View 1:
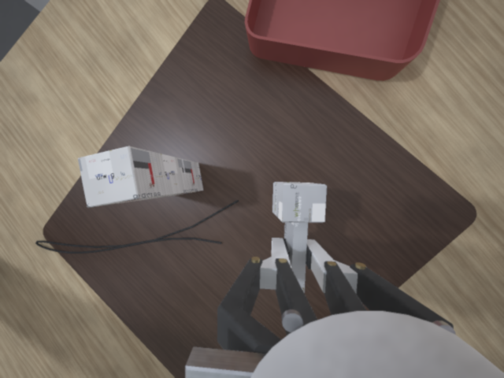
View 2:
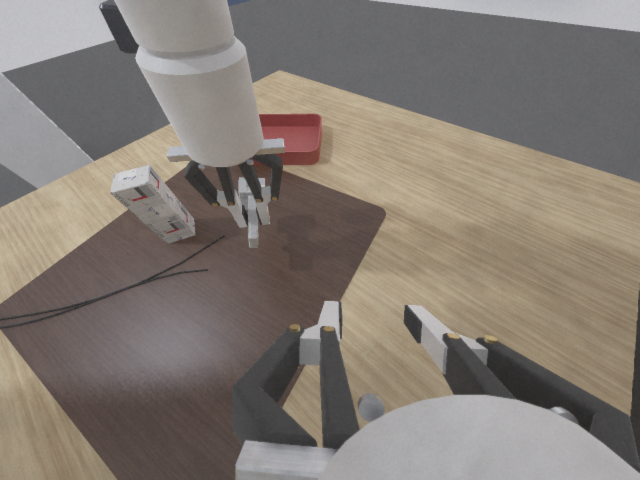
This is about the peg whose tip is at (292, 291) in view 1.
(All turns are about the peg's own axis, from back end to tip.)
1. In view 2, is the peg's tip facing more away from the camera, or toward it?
toward

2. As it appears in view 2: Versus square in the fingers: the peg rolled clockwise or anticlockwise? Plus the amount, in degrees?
clockwise, 9°
